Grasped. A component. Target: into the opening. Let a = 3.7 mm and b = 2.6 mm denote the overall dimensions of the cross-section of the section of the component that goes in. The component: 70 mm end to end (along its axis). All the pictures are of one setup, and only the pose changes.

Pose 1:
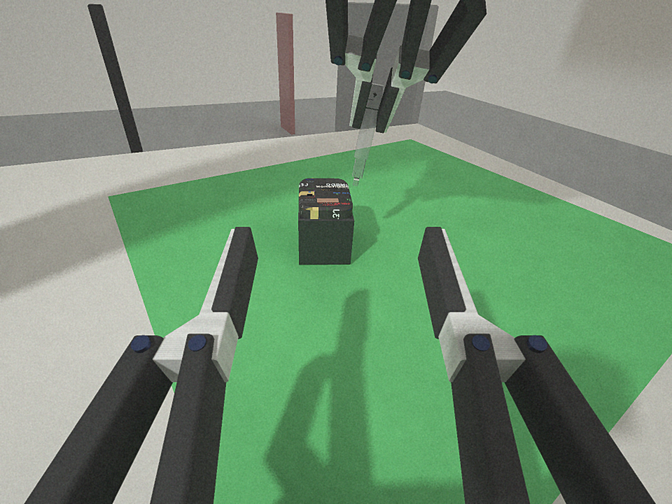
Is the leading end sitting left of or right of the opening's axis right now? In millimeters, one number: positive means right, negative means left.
34
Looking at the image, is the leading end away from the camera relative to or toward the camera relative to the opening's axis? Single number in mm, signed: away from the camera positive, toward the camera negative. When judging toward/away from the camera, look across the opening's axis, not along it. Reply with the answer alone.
5
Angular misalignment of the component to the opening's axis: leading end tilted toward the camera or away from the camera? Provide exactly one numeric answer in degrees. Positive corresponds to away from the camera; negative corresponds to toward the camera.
0
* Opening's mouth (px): [309, 194]

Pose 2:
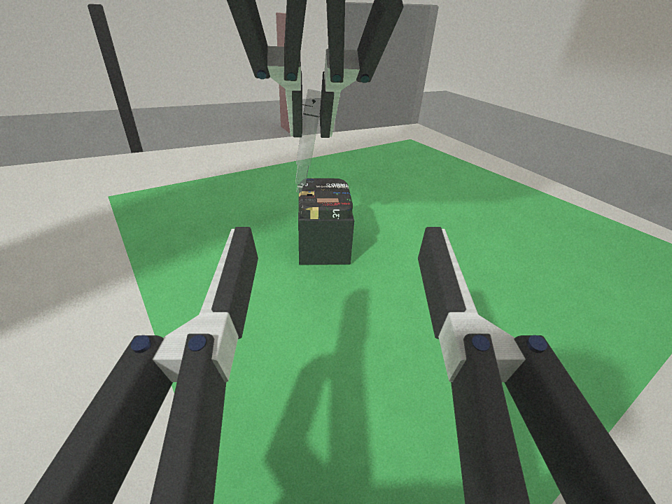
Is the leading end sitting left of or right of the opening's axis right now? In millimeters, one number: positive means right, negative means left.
-8
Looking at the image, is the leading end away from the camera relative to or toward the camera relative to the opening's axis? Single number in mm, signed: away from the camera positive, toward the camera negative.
-3
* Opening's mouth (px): [309, 194]
